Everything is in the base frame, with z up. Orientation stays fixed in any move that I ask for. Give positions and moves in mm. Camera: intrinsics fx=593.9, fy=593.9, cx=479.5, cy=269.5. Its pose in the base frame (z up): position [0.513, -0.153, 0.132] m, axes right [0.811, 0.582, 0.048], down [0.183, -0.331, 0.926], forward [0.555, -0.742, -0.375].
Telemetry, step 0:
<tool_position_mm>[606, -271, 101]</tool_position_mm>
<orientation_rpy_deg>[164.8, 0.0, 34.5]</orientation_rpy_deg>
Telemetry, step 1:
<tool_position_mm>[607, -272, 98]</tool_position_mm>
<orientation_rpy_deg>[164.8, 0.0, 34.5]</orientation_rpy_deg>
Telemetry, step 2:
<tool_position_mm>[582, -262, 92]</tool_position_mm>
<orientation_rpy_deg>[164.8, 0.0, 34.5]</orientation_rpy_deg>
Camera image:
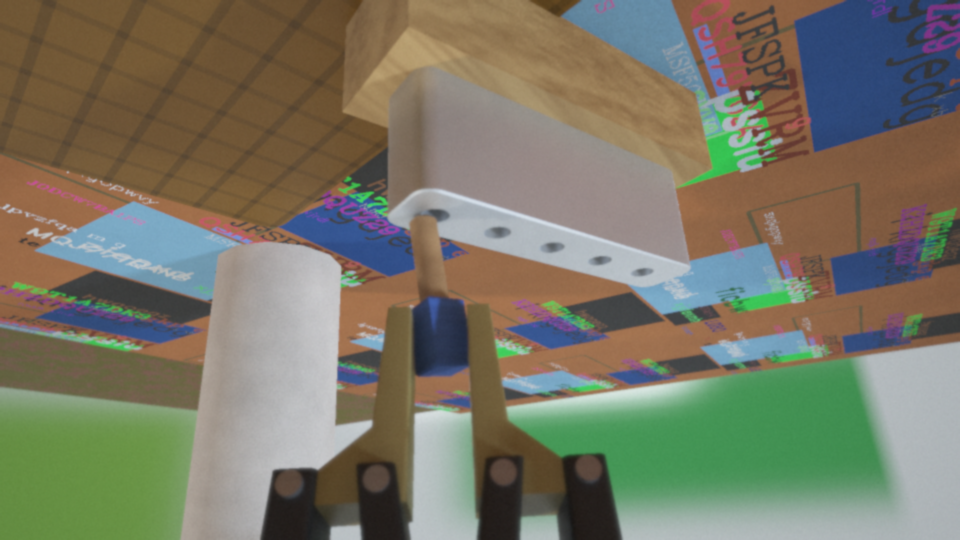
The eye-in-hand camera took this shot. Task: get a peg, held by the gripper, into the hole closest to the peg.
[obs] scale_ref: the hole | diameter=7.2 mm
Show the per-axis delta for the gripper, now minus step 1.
[-25, 10, -6]
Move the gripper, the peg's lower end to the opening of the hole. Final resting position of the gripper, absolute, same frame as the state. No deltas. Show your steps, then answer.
Now at [582, -262, 92]
Move by [2, 3, 0]
x: 582 + 2 = 584
y: -262 + 3 = -259
z: 92 + 0 = 92
Answer: [584, -259, 92]
